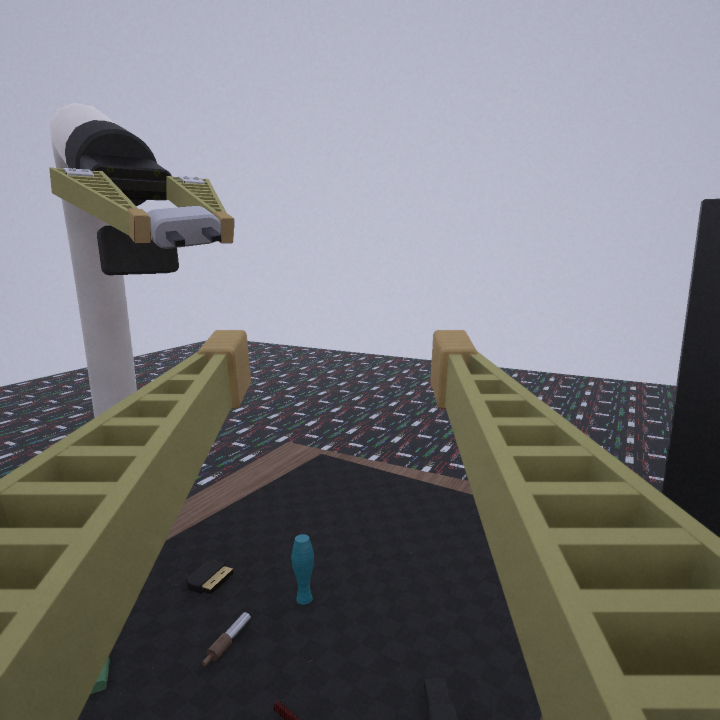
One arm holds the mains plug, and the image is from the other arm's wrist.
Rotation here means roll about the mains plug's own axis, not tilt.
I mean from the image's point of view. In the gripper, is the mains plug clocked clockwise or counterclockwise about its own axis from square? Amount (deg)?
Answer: counterclockwise, 7°
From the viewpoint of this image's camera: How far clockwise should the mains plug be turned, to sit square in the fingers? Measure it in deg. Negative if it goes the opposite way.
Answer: 7
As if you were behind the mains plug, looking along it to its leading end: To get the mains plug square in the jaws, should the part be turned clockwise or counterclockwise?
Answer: counterclockwise
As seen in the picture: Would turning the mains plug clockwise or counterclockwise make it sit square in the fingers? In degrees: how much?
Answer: clockwise, 7°
